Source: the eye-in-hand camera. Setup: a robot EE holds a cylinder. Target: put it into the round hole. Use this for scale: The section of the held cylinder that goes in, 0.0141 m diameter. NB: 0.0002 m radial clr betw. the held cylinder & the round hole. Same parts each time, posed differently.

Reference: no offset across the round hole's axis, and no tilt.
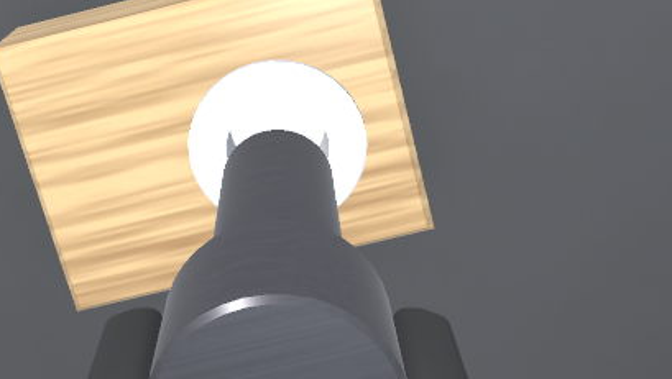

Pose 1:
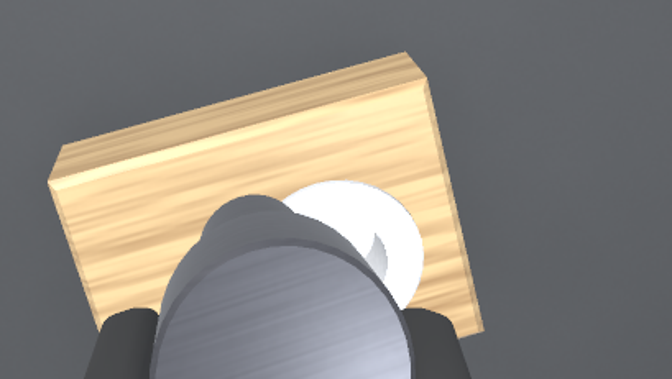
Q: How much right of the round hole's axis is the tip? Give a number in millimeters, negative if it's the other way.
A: -11
